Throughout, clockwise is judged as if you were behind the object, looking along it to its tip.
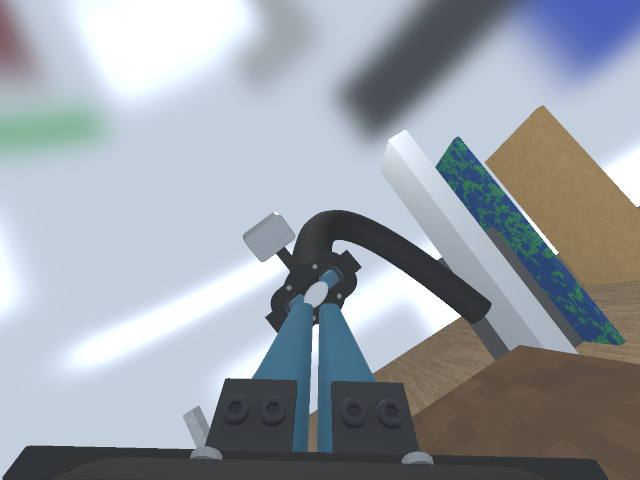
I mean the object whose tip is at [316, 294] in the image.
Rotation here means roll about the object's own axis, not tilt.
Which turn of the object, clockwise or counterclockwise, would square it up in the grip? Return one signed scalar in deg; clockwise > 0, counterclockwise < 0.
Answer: -11.1
